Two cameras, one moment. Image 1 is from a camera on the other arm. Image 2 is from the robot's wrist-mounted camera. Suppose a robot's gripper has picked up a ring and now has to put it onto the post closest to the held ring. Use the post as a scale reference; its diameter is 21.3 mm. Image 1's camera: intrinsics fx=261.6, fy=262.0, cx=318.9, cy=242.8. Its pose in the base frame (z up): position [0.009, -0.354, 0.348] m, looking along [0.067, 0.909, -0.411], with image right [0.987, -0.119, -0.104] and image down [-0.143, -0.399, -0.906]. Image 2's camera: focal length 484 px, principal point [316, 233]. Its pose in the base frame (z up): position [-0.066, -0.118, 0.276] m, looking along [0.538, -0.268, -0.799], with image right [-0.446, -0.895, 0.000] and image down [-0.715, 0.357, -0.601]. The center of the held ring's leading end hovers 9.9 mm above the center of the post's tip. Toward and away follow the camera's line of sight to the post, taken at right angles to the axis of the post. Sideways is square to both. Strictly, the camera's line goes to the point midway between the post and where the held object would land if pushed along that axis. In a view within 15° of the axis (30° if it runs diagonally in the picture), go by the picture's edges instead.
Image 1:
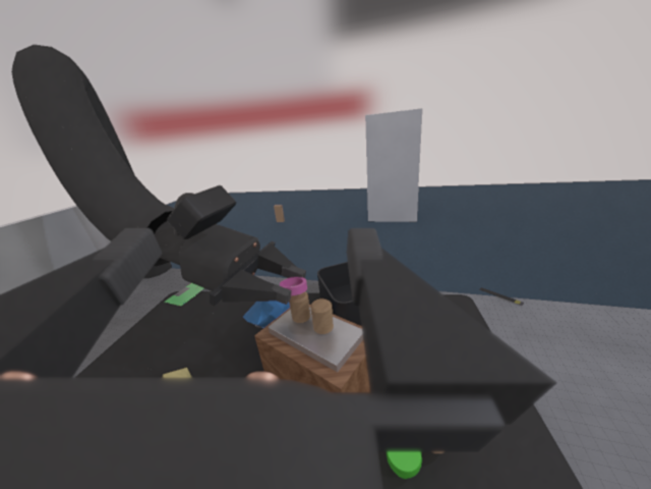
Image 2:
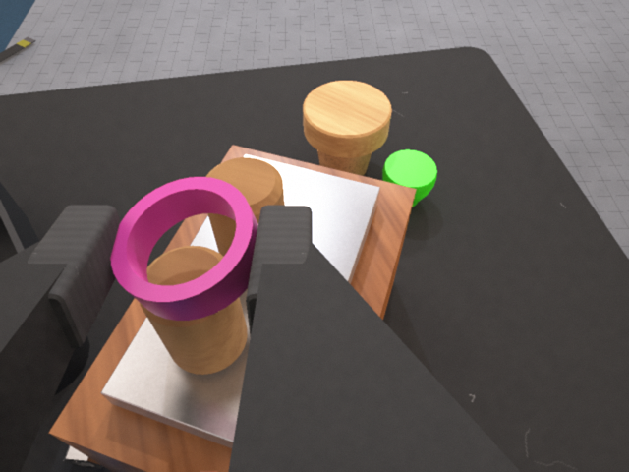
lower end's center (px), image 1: [293, 289]
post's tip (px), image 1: [297, 294]
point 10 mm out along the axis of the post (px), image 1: [296, 287]
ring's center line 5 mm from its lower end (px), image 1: [293, 285]
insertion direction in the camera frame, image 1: [0.10, 0.91, 0.41]
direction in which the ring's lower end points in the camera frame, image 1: [0.10, 0.96, 0.24]
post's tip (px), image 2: [184, 279]
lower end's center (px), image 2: [197, 257]
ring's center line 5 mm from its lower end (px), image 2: [188, 244]
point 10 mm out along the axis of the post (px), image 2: [173, 253]
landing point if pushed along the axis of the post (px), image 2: [206, 282]
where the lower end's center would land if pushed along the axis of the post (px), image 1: [295, 297]

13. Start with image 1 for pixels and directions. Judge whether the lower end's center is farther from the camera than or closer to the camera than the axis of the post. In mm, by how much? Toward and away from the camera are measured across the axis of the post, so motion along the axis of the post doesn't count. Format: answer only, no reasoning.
4.0 mm closer

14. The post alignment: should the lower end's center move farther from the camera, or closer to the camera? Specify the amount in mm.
4.0 mm farther

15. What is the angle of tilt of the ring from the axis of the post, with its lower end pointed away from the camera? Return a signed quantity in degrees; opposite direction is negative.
-10

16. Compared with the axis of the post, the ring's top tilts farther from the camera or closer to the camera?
farther

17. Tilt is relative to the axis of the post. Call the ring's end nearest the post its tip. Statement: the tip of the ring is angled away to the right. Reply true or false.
false

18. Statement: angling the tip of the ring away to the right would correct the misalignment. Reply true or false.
true

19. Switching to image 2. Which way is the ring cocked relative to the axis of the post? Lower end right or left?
right
